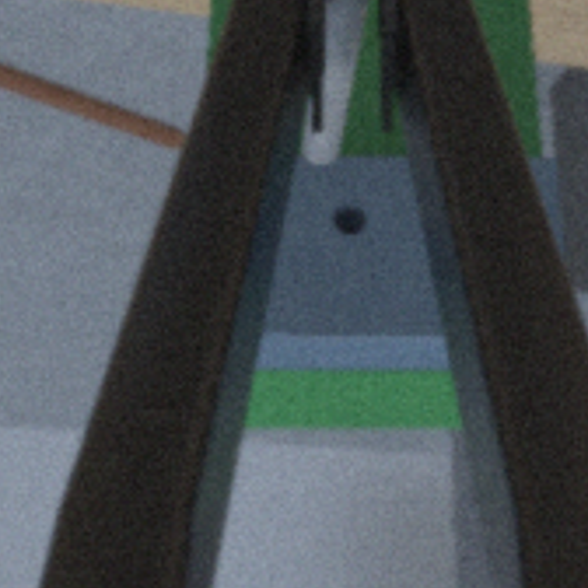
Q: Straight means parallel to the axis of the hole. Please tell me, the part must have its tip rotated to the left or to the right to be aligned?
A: To the right.
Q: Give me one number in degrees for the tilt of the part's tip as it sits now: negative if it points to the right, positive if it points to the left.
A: +3°
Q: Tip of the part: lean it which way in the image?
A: Right
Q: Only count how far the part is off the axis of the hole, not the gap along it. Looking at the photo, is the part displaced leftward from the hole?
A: Yes
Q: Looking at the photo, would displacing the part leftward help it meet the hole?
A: No
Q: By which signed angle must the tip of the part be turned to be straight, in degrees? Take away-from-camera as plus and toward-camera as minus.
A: -2°
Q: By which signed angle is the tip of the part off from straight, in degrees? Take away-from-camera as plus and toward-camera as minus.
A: +2°
